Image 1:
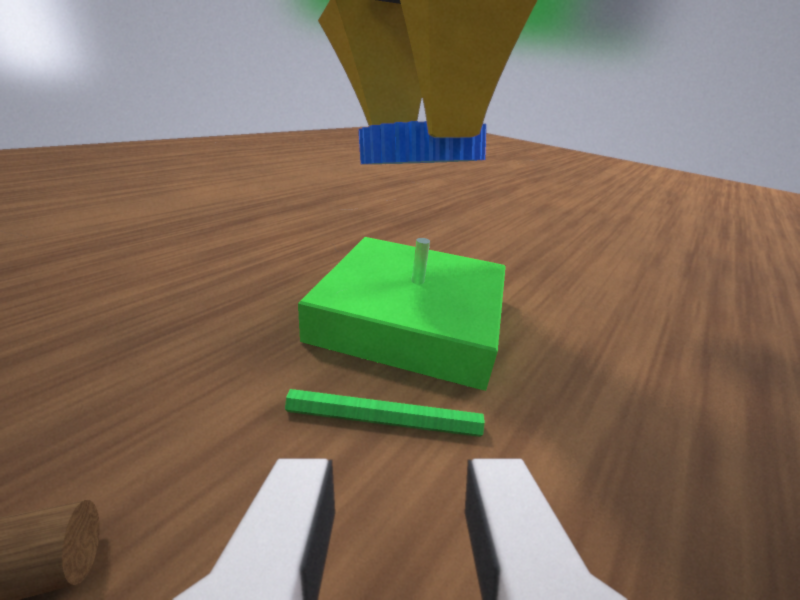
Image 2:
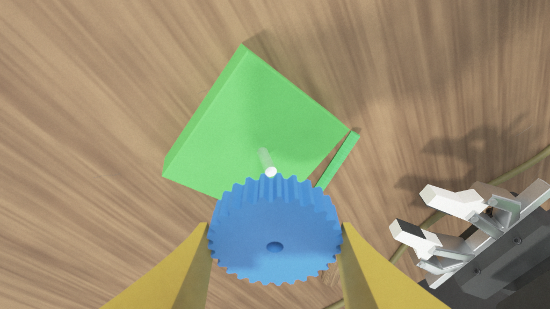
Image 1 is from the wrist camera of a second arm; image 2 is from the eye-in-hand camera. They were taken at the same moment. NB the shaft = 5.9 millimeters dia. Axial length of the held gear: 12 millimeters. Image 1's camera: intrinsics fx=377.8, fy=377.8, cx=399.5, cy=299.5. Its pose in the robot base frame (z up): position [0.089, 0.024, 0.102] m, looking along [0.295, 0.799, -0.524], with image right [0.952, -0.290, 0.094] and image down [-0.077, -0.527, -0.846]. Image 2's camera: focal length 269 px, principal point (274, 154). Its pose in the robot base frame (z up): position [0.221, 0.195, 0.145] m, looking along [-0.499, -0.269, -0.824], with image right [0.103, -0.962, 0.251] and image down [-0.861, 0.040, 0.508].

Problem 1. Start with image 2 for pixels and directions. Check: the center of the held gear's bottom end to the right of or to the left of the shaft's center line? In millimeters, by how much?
Left, 6 mm
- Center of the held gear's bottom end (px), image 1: (422, 162)
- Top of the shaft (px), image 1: (423, 240)
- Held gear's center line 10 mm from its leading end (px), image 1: (421, 134)
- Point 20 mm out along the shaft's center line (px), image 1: (429, 193)
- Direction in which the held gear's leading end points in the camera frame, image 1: [0.03, 0.94, 0.33]
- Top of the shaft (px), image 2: (270, 171)
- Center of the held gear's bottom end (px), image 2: (274, 221)
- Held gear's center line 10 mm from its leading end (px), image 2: (274, 242)
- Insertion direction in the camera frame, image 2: [-0.25, -0.51, 0.82]
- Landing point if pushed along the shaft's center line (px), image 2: (259, 176)
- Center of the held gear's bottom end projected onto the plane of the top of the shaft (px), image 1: (413, 235)
